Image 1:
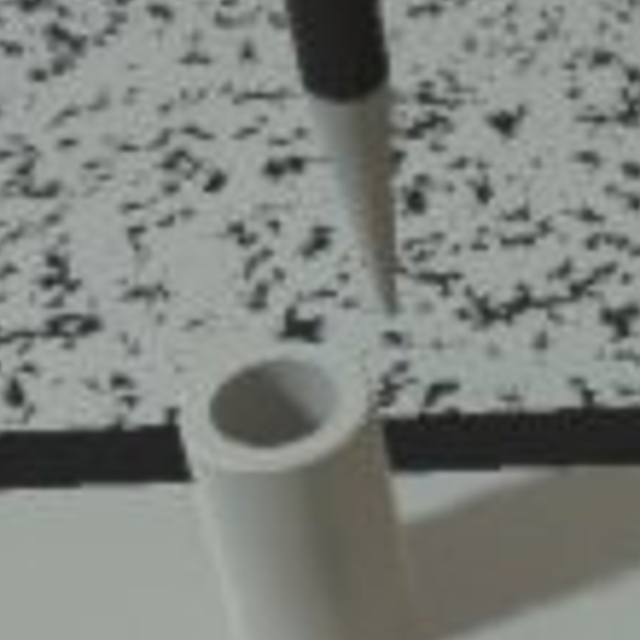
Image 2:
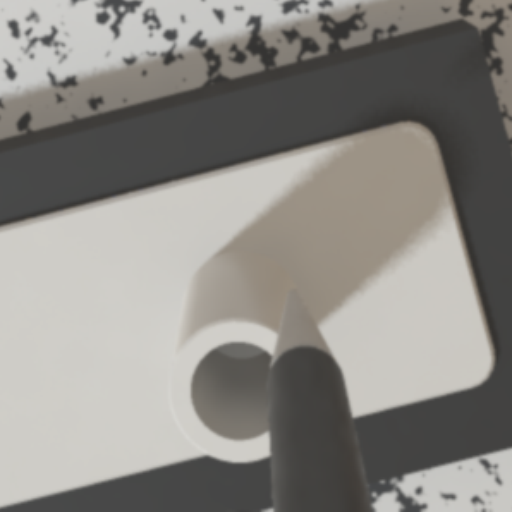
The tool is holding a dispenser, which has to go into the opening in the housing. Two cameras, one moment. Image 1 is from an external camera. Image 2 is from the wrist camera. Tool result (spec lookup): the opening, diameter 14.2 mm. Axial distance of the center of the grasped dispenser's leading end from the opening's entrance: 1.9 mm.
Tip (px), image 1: (389, 311)
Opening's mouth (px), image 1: (275, 402)
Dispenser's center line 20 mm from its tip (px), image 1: (362, 166)
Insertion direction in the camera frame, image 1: [0.04, 0.71, 0.70]
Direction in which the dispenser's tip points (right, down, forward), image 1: [0.02, 0.71, 0.70]
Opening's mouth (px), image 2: (238, 391)
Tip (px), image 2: (293, 295)
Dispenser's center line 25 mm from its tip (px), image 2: (302, 363)
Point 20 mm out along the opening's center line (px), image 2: (236, 455)
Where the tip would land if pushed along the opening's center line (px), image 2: (293, 290)
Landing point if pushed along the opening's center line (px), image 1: (392, 324)
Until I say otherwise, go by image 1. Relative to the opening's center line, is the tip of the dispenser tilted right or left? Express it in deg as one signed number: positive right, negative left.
-1
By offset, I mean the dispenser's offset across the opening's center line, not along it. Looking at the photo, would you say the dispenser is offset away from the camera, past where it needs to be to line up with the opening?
Yes
